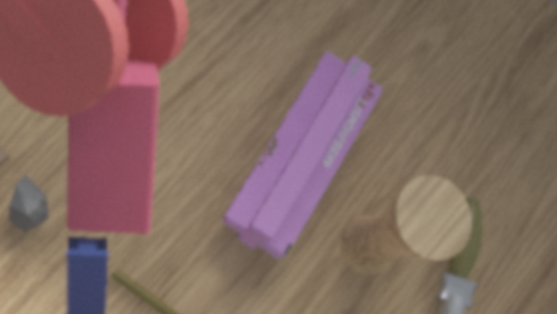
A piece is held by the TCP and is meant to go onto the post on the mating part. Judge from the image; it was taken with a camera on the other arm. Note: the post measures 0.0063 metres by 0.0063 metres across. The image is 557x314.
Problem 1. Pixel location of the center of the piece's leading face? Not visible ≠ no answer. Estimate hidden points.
(108, 215)
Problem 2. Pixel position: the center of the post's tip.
(87, 245)
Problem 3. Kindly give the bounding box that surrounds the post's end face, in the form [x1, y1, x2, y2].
[66, 236, 107, 255]
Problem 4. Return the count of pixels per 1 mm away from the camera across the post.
2.9
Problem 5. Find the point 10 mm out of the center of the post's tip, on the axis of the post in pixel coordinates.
(88, 186)
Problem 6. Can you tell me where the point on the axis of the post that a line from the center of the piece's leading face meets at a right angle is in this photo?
(87, 231)
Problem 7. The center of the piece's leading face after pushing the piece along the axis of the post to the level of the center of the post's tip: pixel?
(108, 228)
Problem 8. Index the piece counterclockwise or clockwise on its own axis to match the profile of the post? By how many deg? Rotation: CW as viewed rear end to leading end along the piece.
counterclockwise, 2°
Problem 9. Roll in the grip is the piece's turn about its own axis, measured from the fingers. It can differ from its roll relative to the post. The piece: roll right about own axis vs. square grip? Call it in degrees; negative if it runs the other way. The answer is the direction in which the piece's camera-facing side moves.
29
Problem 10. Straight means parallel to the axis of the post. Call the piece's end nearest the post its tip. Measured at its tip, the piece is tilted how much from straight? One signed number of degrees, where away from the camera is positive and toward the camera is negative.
+2°
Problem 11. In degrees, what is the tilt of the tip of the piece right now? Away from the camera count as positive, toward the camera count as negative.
+2°
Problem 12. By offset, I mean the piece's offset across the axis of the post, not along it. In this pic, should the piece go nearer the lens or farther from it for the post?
Nearer
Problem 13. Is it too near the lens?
No
